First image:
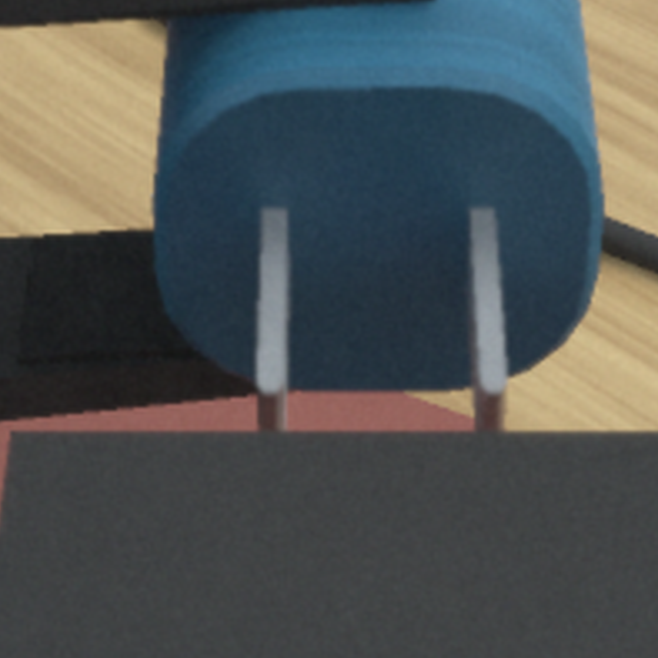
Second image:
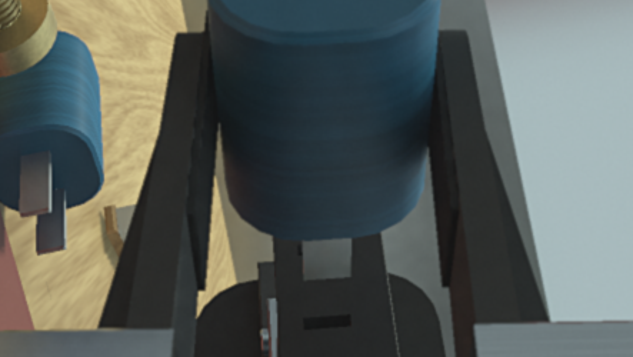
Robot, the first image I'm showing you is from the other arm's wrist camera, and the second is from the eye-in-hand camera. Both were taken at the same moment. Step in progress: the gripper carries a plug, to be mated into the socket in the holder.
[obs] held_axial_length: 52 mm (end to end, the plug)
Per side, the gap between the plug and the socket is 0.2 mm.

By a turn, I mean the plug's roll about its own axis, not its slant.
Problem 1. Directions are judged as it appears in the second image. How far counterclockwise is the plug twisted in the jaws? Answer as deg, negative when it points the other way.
4
